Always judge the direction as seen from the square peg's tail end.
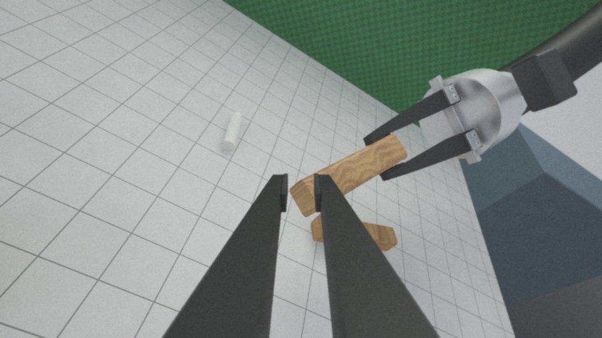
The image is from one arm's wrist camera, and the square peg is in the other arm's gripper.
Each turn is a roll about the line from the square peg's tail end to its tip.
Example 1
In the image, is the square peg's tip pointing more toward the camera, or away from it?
toward

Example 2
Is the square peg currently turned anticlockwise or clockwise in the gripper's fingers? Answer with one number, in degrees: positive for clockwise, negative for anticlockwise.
8
